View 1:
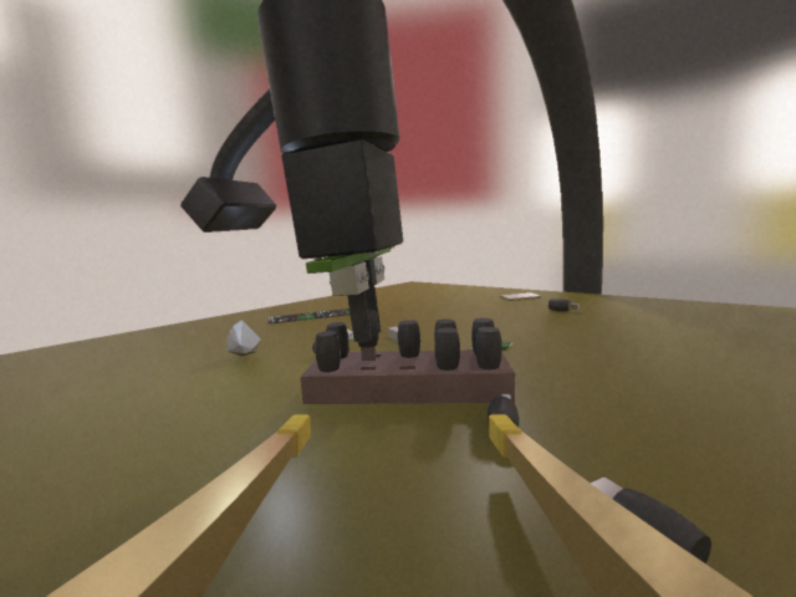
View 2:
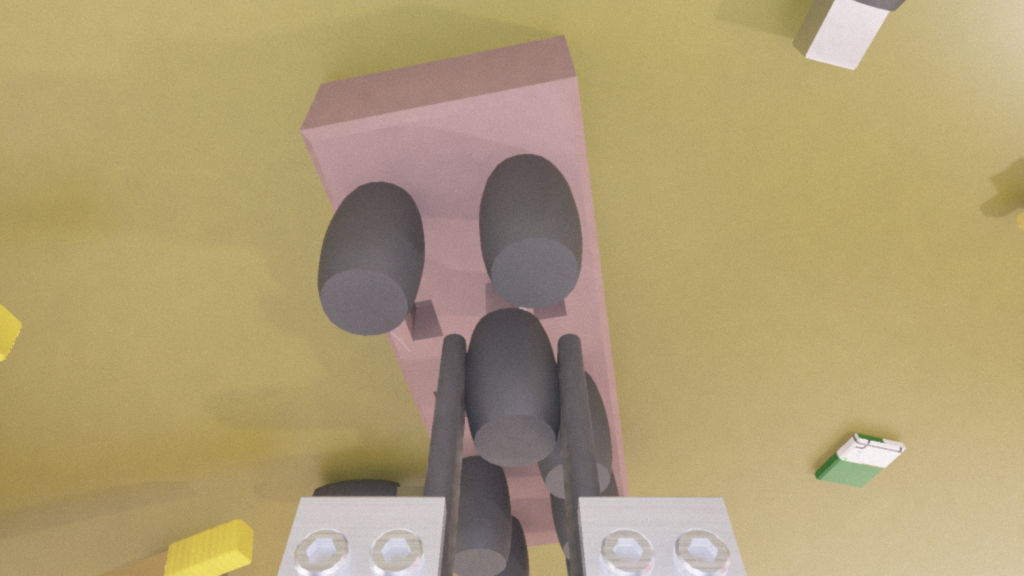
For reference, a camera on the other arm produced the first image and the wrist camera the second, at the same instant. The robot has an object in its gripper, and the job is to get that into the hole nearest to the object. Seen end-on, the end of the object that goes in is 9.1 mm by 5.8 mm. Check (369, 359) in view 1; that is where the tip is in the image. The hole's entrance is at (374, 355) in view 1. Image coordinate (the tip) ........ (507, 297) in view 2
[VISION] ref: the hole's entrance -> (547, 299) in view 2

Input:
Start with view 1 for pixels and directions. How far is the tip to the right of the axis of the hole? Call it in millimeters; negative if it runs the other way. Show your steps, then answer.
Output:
Tip at (369, 359), hole at (374, 355)
Gap along the axis ≈ 0.2 mm
Pushed straight in, it lands at (369, 359)
Its miss has a component of 5.2 px to the left
Scale that way ≈ 1.5 px/mm
Offset = 5.2 / 1.5 = 3.5 mm
So: -3.5
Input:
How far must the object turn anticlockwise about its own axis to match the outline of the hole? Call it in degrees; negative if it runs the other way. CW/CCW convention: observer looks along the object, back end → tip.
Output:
-4
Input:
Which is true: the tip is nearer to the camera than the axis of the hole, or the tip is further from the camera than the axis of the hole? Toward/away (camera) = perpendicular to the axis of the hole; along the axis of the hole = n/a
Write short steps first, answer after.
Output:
View 1: tip at (369, 359), hole at (374, 355)
View 2: tip at (507, 297), hole at (547, 299)
Let g be the gap along the axis, d the offset away from view 1's camera, and s the offset to the right in view 1
s ≈ -3.4 mm
In view 1 it looks -2.0 mm out along the axis: 0.95 g + 0.31 d = -2.0
In view 2 it looks -7.3 mm across the axis (right is positive): 0.97 d + 0.23 s = -7.3
Solving: g = 0.1 mm, d = -6.7 mm
So: nearer
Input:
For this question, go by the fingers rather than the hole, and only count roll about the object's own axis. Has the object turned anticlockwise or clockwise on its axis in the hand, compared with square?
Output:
anticlockwise
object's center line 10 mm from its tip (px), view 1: (368, 344)
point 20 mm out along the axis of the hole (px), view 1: (372, 327)
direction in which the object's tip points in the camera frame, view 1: [0.05, 0.98, 0.18]
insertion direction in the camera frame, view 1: [0.05, 0.98, 0.18]
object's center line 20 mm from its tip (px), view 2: (511, 378)
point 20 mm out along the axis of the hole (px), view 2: (557, 379)
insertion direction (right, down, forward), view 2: [-0.04, -0.63, 0.77]
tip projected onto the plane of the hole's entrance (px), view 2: (507, 297)
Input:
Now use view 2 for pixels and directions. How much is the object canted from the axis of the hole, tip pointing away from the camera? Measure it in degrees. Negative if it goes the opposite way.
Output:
0
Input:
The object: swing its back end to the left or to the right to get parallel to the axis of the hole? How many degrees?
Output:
0°
